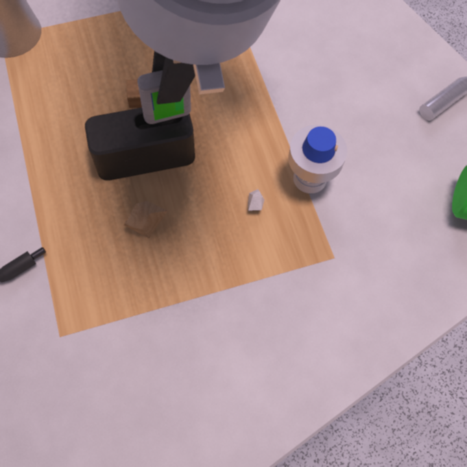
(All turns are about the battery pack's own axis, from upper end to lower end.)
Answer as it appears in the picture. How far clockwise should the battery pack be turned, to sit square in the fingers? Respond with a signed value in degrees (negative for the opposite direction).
6

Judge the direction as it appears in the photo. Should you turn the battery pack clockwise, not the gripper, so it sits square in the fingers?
yes
